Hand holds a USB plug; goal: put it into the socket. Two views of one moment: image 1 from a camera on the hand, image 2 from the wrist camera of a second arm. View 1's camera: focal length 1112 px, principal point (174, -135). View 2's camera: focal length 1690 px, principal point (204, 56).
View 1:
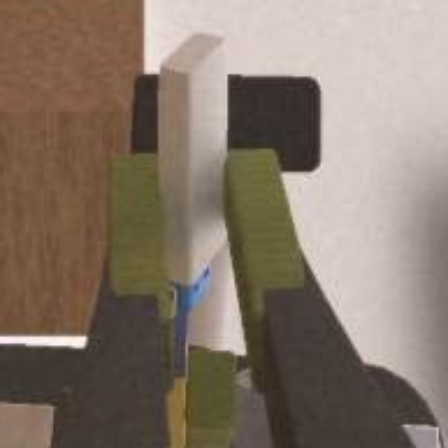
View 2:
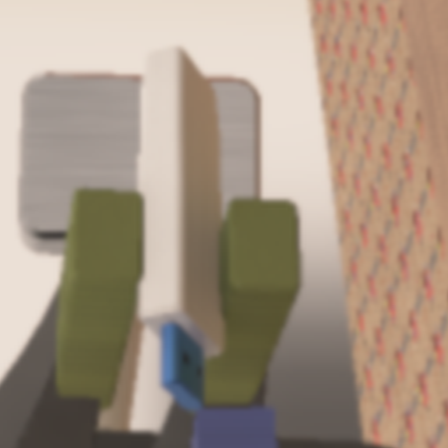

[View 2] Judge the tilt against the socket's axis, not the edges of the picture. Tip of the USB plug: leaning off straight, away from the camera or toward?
Toward

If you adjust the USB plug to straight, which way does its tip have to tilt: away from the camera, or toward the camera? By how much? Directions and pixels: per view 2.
Away from the camera, 6 degrees

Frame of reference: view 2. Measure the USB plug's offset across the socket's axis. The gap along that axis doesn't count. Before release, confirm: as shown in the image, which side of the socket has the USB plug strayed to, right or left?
Left

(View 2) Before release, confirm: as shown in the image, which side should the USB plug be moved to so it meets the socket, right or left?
Right

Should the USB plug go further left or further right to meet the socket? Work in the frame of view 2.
right

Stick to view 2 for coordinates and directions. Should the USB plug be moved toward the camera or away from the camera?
toward the camera
